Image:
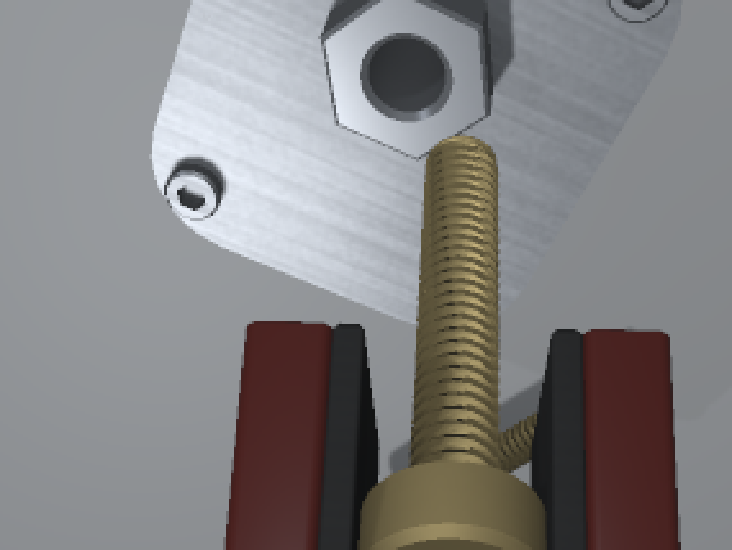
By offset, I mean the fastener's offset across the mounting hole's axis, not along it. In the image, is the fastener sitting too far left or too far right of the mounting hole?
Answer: Right

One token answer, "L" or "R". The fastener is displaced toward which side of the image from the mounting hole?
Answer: R

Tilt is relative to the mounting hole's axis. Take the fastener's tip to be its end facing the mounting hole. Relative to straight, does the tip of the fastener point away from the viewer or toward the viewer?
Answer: toward

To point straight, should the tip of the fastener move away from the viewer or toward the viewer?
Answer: away

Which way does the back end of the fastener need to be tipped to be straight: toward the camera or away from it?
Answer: The back end needs to be tipped toward the camera.

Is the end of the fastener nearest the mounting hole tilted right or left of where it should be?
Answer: left

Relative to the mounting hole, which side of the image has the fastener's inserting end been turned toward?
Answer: Left
